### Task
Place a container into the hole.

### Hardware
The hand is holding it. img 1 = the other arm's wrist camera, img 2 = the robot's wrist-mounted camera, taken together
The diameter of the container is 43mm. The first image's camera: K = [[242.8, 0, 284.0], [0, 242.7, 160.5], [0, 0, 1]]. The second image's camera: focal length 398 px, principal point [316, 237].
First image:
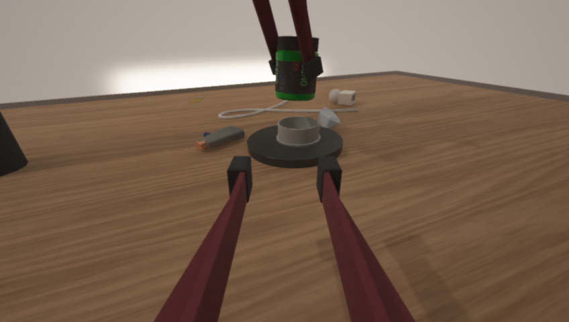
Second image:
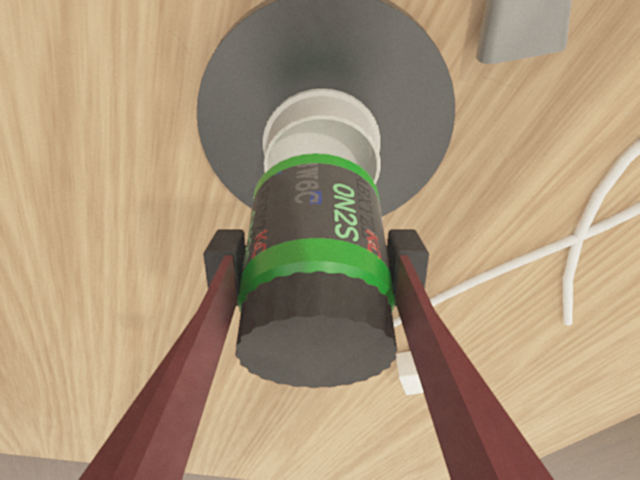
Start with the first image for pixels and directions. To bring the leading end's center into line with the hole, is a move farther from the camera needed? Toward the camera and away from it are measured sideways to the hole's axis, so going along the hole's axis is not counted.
yes
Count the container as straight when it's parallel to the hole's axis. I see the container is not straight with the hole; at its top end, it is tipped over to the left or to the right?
It is tipped to the right.
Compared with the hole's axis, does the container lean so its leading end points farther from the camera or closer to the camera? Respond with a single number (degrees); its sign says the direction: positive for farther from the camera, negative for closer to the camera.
-3
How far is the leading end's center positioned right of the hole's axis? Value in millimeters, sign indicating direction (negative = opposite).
-3.9
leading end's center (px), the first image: [294, 97]
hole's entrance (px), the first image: [298, 122]
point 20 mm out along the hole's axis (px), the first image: [298, 105]
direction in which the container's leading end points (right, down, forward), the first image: [-0.04, 0.91, 0.41]
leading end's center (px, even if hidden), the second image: [316, 200]
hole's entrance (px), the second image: [321, 170]
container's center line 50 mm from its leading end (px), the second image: [316, 328]
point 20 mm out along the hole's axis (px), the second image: [322, 199]
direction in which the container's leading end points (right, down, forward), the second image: [0.00, -0.75, 0.67]
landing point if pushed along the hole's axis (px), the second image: [316, 154]
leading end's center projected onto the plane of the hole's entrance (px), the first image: [295, 124]
